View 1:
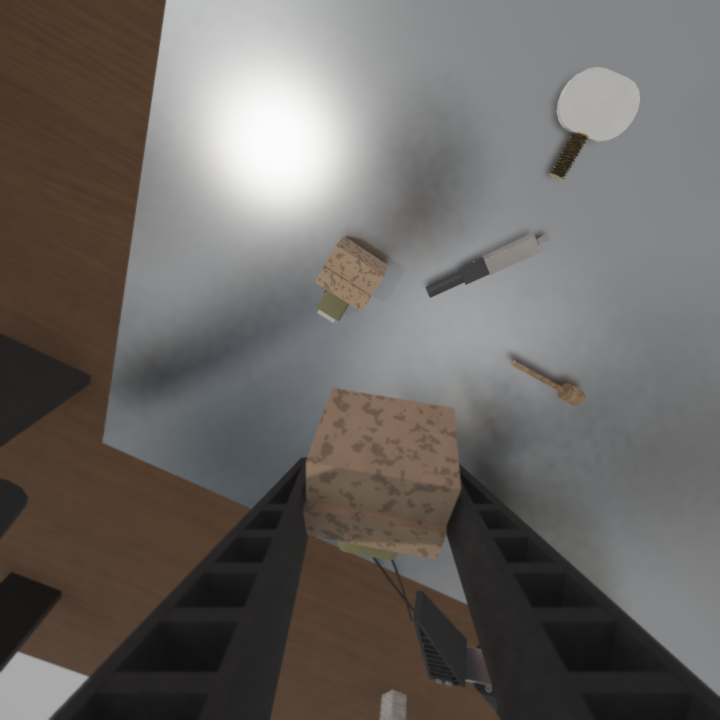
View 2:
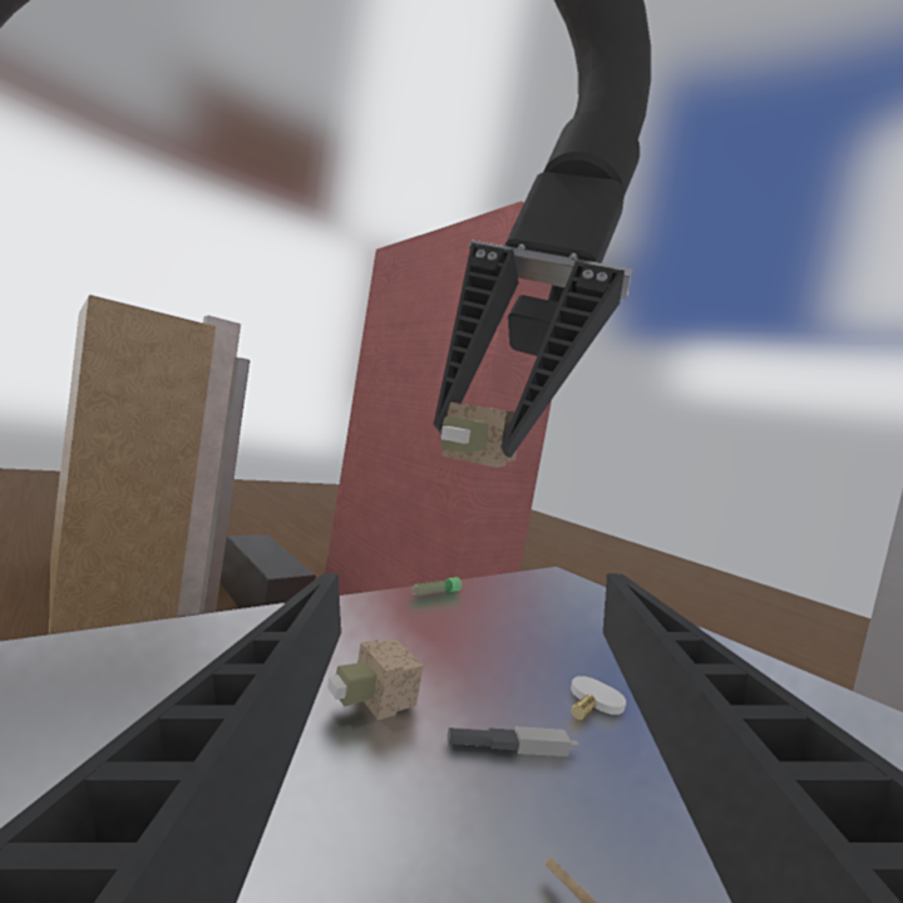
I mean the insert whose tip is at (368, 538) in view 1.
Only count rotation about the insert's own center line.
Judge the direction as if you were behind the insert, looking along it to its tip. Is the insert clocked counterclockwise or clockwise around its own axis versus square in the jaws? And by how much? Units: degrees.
8° clockwise
